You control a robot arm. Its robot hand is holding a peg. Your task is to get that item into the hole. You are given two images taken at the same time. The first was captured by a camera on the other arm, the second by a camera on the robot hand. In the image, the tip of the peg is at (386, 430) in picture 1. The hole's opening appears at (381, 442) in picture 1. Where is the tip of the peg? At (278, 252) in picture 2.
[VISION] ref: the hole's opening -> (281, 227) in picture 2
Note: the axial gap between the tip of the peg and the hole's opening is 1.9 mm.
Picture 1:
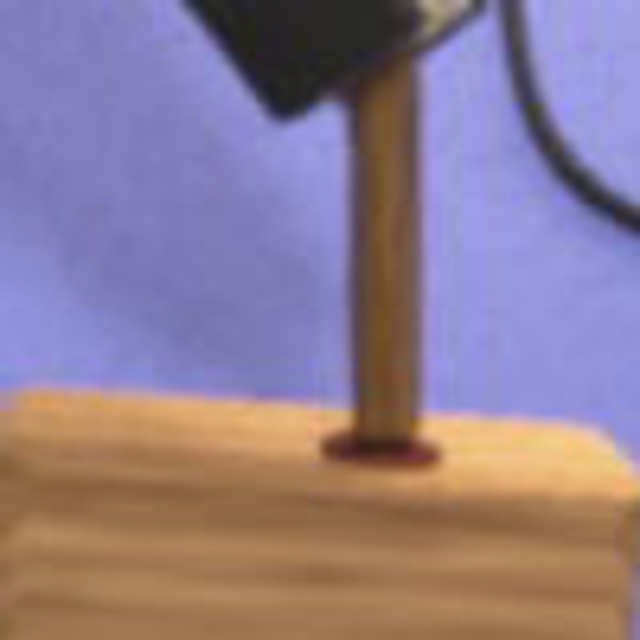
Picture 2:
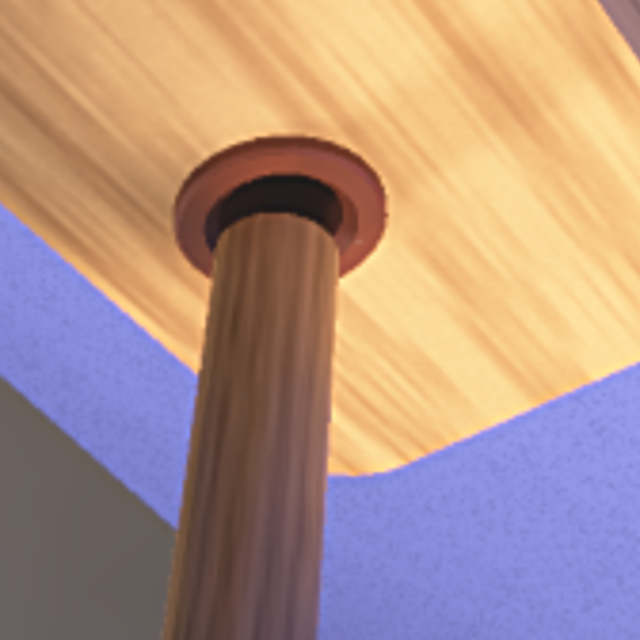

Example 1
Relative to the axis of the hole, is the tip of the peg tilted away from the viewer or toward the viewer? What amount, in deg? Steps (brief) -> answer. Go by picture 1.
If it were straight, the peg would be seen about 78° from end-on
It's seen about 73° from end-on
Its tail end leans 78 - 73 = 5° toward the viewer, so its tip points away from the viewer
=> Away, 5°

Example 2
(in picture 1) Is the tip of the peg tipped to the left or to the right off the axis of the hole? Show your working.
Tip at (386, 430)
30 mm back along its center line: (385, 208)
If it were straight, that would be at (407, 206)
The difference has a component of 21.8 px to the left
At about 7.65 px/mm, that's 21.8 / 7.65 = 2.8 mm
Its tail end leans asin(2.8 / 30) = 5° that way, so its tip points to the right
=> Right

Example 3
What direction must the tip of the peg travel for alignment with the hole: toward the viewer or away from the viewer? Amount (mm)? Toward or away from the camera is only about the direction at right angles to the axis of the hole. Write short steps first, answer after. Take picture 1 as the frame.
Picture 1: tip at (386, 430), hole at (381, 442)
Picture 2: tip at (278, 252), hole at (281, 227)
Let g be the gap along the axis, d the offset away from picture 1's camera, and s the offset to the right in picture 1
s ≈ 0.5 mm
In picture 1 it looks 1.7 mm out along the axis: 0.98 g + 0.21 d = 1.7
In picture 2 it looks -0.4 mm across the axis (right is positive): 0.92 d + 0.39 s = -0.4
Solving: g = 1.9 mm, d = -0.6 mm
=> Away, 0.6 mm

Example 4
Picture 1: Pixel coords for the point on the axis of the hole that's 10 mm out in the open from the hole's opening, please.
(388, 369)

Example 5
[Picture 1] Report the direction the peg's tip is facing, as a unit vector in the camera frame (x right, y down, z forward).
[0.02, 0.98, 0.19]

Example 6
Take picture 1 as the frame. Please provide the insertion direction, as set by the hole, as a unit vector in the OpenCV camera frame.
[-0.08, 0.99, 0.11]

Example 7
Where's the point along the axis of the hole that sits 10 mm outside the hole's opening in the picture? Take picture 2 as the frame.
(289, 328)

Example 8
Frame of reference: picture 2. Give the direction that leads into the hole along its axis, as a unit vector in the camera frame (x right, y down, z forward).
[-0.12, -0.63, 0.77]

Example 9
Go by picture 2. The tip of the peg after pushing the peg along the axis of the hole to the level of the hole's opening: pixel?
(276, 234)

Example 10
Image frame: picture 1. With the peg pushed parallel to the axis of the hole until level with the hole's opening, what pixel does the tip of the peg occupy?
(385, 443)

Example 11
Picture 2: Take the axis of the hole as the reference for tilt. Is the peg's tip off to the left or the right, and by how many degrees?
The right, 7°

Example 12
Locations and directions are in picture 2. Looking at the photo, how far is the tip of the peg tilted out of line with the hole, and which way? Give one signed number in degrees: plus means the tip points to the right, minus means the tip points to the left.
7°
